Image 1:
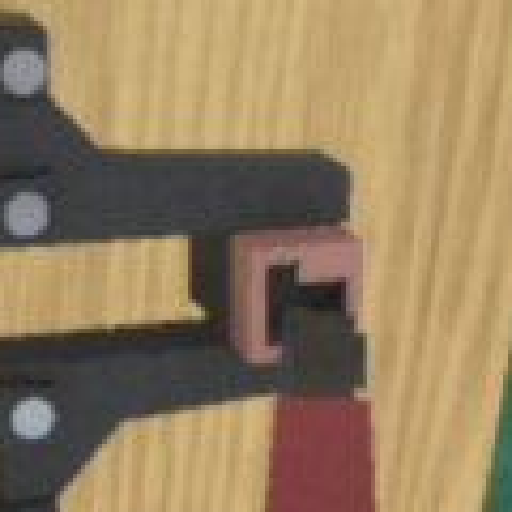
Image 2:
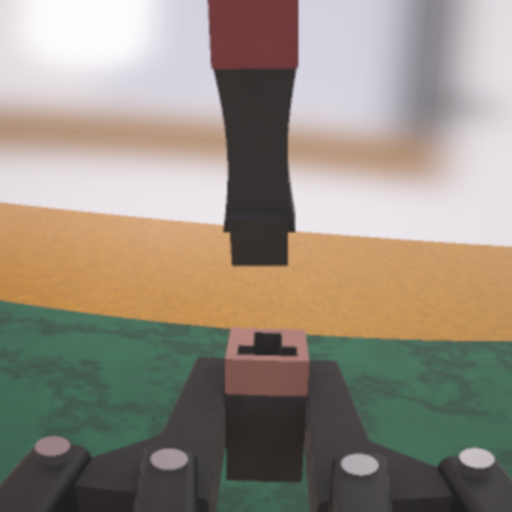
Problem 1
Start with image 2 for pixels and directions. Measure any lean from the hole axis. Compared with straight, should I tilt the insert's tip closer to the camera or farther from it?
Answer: Closer to the camera.
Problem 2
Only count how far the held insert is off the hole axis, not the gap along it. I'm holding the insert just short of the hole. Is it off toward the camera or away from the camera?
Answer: It's off toward the camera.
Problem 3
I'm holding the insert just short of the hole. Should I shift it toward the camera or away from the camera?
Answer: I should shift it away from the camera.
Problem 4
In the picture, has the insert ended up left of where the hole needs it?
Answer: Yes
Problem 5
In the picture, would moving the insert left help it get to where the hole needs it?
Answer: No
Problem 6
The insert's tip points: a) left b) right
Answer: b
